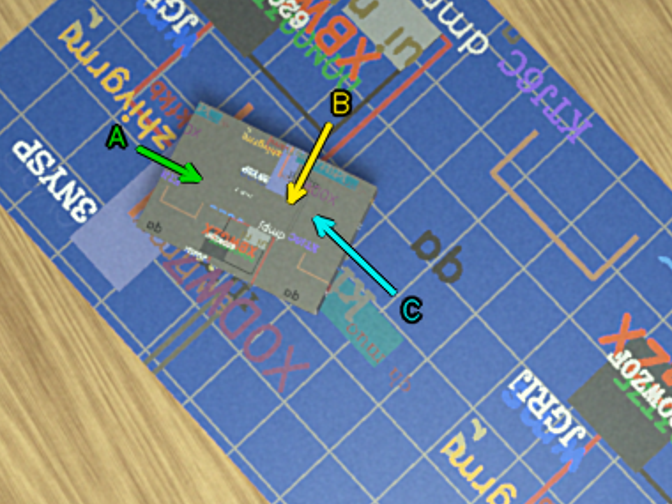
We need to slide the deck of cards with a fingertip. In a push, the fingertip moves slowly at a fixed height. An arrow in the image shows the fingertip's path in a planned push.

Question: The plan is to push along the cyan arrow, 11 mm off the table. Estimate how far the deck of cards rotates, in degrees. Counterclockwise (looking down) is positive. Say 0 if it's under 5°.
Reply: 14
